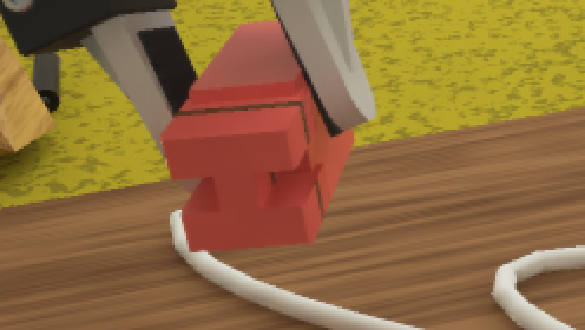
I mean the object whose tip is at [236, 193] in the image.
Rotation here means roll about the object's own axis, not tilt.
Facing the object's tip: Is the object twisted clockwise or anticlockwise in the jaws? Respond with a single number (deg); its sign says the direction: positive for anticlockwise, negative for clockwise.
-18
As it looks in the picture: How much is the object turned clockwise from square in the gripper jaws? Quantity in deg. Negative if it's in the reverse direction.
18
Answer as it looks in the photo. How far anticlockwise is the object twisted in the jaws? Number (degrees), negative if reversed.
-18
